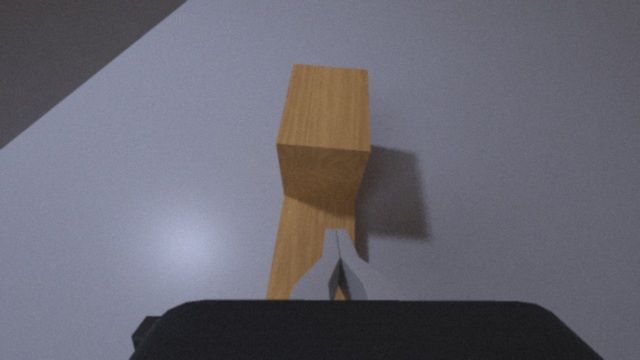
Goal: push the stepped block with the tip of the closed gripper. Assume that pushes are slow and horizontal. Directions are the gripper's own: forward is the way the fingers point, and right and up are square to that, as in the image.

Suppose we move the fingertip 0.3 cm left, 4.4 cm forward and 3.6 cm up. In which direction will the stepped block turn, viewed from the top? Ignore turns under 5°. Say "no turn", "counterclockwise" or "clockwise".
no turn

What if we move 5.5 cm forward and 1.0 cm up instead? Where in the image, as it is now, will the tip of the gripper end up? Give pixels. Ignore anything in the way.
[328, 177]

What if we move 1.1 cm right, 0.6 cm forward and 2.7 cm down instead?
[356, 287]
